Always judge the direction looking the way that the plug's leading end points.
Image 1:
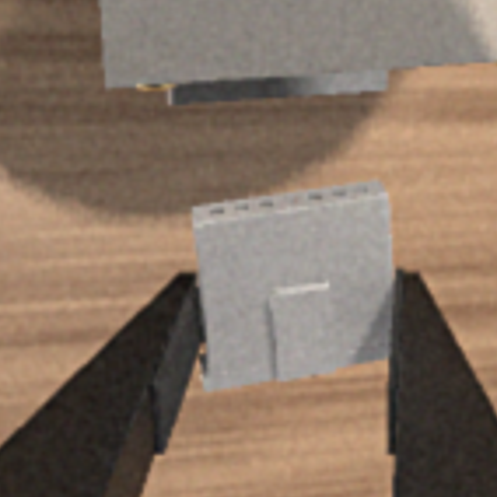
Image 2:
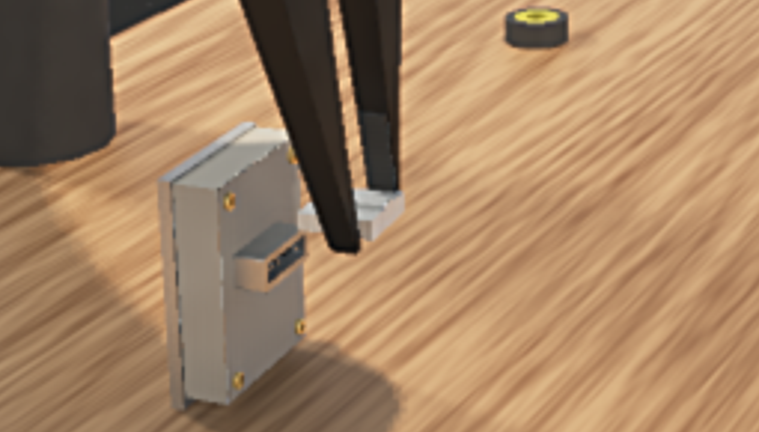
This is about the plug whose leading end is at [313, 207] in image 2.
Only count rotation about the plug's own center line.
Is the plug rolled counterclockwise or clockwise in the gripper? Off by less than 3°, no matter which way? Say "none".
Clockwise
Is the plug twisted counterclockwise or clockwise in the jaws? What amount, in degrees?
Clockwise, 14°
